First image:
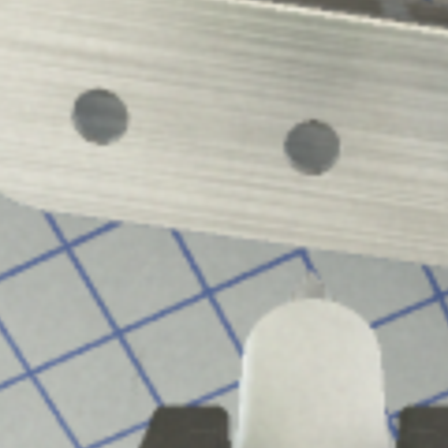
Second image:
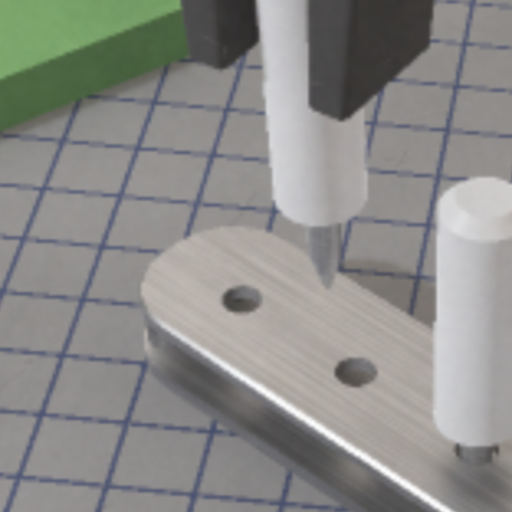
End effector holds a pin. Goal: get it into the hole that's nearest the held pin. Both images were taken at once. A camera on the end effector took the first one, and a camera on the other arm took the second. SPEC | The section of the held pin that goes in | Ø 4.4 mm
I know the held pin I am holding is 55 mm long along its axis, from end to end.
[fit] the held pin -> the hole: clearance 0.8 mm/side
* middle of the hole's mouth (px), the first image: (312, 148)
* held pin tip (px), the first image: (311, 274)
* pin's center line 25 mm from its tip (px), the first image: (312, 408)
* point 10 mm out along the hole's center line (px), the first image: (312, 179)
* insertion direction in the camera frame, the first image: [0.00, -0.51, 0.86]
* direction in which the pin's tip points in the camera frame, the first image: [0.00, -0.56, 0.83]
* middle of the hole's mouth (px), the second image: (355, 372)
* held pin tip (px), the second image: (328, 288)
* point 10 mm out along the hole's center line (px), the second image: (354, 320)
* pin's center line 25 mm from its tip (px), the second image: (317, 147)
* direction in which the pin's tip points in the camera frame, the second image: [-0.02, 0.68, 0.73]
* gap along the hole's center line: 20.3 mm
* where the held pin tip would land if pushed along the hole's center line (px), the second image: (330, 396)
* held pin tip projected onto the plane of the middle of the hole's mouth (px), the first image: (311, 202)

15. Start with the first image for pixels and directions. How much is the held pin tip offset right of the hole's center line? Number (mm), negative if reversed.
-0.1

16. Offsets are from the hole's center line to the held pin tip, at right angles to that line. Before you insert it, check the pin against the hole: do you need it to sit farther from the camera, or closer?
Closer

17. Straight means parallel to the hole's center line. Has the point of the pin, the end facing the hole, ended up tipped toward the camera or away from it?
Toward the camera

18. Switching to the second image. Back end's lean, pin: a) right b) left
b

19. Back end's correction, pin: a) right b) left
a
